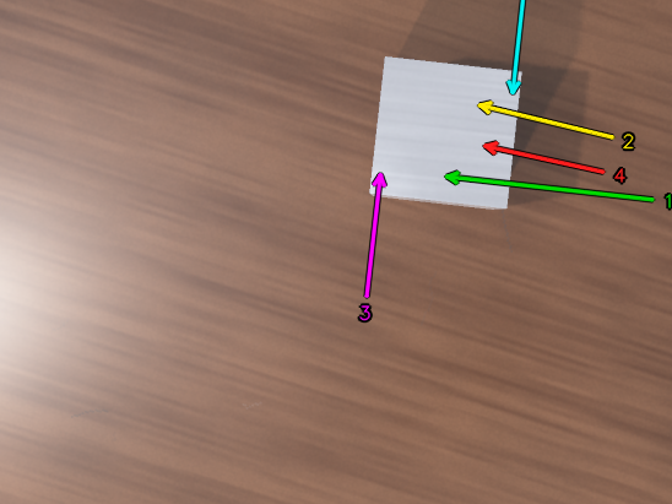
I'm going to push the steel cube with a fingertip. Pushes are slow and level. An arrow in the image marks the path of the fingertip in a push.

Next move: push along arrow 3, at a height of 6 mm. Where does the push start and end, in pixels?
From [366, 296] to [380, 175]

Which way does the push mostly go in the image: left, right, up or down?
up

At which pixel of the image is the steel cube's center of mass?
[442, 138]

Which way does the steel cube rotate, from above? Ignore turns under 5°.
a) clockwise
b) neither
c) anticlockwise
a
